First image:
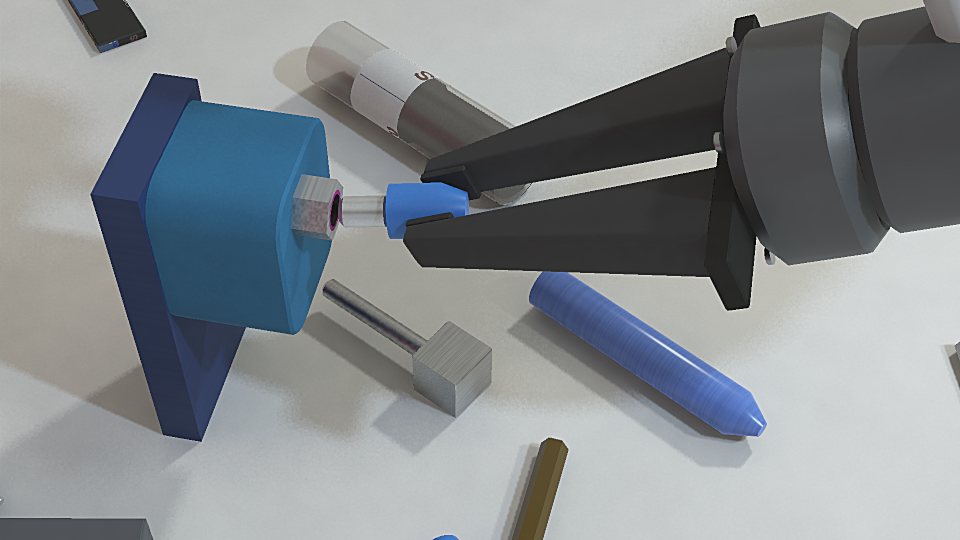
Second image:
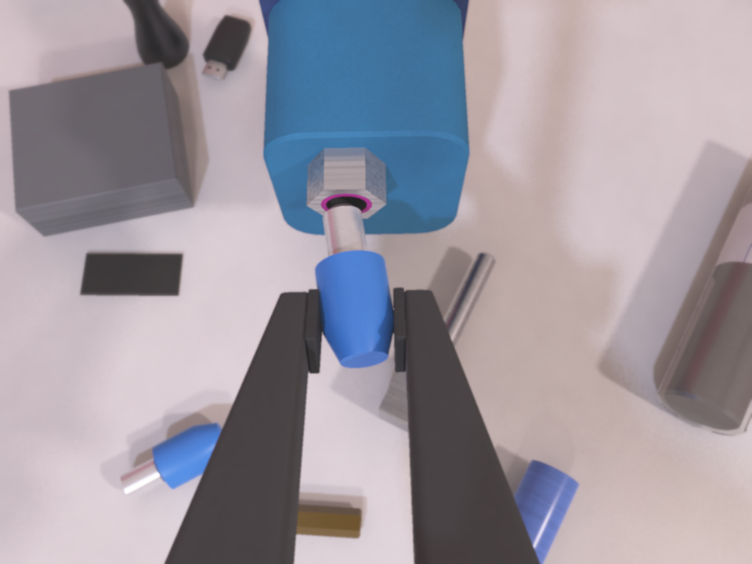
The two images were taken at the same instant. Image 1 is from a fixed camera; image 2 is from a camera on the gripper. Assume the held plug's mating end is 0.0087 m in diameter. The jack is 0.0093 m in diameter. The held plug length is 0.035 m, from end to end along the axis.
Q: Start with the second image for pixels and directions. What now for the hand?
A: Tilt the held plug's tail end 8° to the left and 5° away from the viewer, pivoting on its tip. Shift the held plug 1.1 mm to the right and 0.8 mm away from the viewer. Then slide it straight in.
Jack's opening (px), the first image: (335, 210)
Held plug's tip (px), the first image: (340, 211)
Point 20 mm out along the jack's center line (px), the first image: (405, 220)
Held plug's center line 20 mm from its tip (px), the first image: (411, 210)
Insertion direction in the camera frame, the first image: [-0.98, -0.15, 0.12]
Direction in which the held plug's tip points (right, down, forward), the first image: [-0.99, 0.01, 0.10]
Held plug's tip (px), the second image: (341, 210)
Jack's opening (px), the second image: (346, 204)
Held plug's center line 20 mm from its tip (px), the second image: (353, 292)
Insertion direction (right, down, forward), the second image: [-0.01, -0.94, 0.33]
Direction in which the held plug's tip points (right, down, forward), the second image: [-0.15, -0.90, 0.41]
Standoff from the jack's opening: 1.9 mm
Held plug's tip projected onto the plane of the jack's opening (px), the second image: (341, 203)
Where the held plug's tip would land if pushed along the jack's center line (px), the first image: (333, 210)
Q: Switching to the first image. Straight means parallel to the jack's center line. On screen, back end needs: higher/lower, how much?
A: Lower, 9°
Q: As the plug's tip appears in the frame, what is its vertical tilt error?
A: Tip tilted down
